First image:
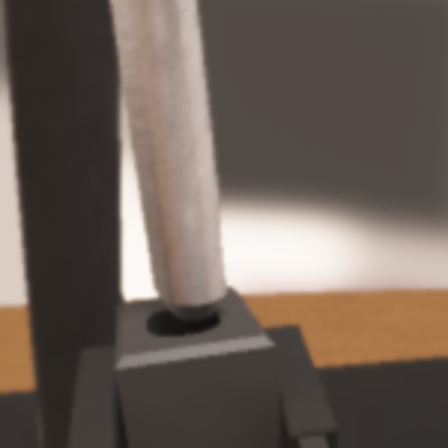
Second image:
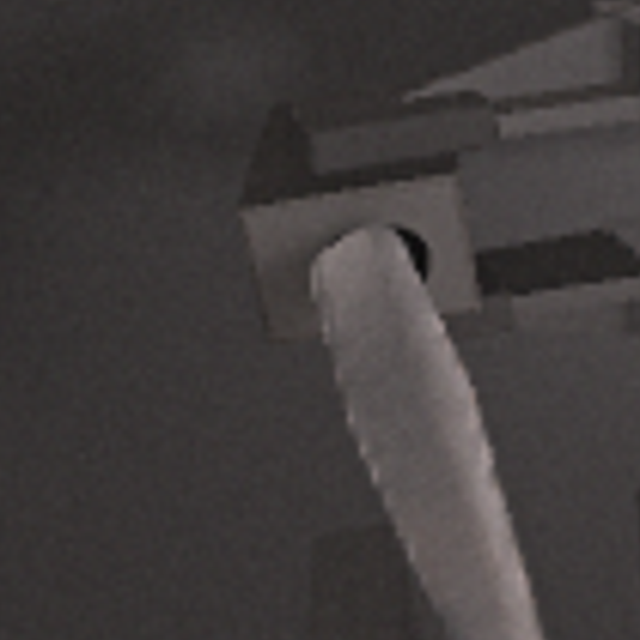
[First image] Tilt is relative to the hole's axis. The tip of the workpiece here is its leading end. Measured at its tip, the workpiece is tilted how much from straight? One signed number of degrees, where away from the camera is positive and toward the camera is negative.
+8°

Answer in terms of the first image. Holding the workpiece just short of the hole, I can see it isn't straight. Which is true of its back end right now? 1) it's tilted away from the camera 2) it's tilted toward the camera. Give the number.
2

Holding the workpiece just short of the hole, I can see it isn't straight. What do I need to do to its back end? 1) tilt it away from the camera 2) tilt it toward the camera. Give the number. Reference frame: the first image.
1

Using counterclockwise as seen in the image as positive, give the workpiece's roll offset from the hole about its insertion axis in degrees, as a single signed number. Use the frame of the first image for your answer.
21

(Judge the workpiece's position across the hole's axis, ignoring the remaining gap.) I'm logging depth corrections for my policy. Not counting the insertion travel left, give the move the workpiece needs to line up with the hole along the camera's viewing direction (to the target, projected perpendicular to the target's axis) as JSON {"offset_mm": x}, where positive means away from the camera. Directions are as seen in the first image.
{"offset_mm": -3}

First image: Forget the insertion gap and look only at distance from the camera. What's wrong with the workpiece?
Too far from the camera.

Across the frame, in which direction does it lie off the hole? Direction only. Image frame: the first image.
right
